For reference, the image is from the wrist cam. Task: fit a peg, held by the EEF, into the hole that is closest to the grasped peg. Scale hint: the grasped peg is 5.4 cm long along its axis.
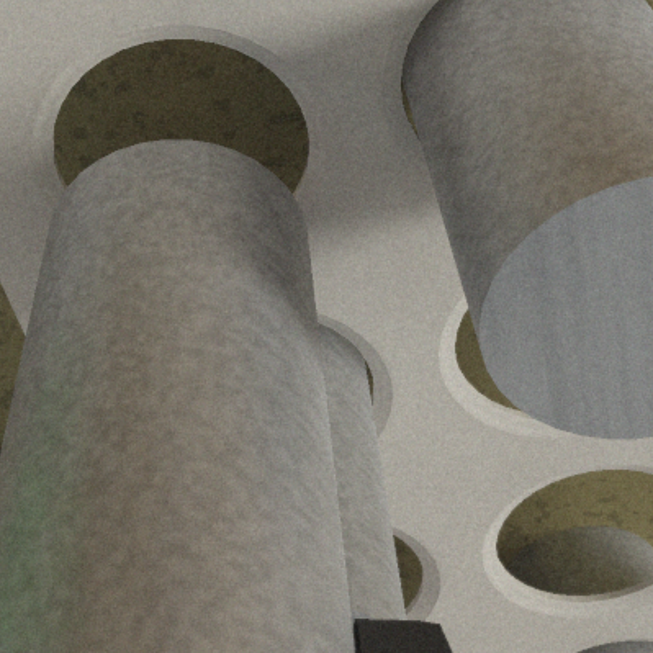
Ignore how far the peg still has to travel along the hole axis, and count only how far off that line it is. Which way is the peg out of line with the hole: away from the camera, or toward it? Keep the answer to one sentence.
It is out of line away from the camera.
